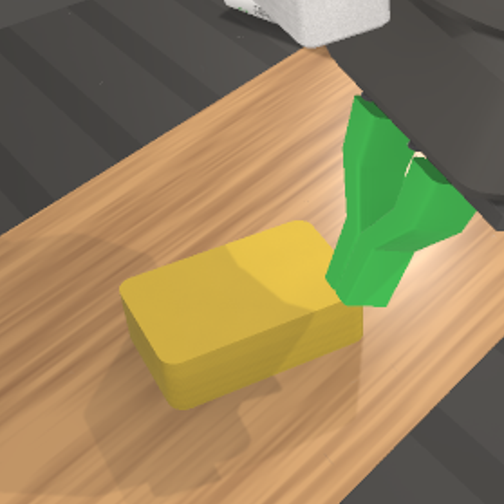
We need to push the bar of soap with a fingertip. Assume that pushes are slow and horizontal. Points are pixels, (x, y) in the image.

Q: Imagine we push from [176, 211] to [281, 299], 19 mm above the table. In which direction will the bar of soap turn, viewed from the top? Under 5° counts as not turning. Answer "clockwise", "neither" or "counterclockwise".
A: clockwise
